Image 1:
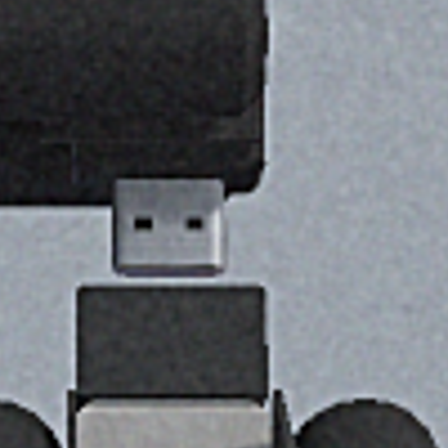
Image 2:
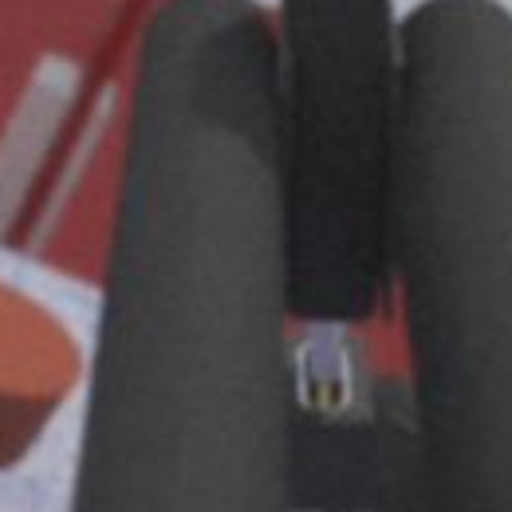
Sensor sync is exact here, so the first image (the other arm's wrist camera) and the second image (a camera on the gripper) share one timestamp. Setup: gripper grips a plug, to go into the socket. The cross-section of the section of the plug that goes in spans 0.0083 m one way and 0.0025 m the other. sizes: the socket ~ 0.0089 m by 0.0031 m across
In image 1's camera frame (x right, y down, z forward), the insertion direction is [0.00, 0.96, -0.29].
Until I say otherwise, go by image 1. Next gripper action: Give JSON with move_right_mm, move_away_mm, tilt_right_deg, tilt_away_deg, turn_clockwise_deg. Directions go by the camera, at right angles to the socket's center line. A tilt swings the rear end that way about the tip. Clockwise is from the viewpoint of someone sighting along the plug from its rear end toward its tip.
{"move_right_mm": 0.0, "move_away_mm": 0.0, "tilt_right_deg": 0, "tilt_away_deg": 0, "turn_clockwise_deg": 0}
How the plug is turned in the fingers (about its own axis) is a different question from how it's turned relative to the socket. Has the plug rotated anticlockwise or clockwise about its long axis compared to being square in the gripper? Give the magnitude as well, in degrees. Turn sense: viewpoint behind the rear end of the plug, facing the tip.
0°
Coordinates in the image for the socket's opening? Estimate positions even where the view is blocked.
(169, 298)
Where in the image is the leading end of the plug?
(168, 273)
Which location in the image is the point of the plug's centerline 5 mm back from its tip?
(168, 207)
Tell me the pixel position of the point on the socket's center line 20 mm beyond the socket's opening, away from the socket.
(165, 41)
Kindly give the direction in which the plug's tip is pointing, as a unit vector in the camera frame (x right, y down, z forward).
[0.00, 0.96, -0.29]
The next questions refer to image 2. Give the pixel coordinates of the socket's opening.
(323, 375)
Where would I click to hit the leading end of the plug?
(324, 354)
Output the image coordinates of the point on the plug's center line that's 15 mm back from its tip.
(331, 184)
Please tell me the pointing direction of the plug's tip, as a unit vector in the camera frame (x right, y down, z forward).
[-0.03, 0.95, 0.30]
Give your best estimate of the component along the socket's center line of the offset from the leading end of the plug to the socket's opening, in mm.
2
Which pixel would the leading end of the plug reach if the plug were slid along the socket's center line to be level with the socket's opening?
(323, 375)
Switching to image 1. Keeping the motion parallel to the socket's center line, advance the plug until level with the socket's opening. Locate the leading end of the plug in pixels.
(169, 298)
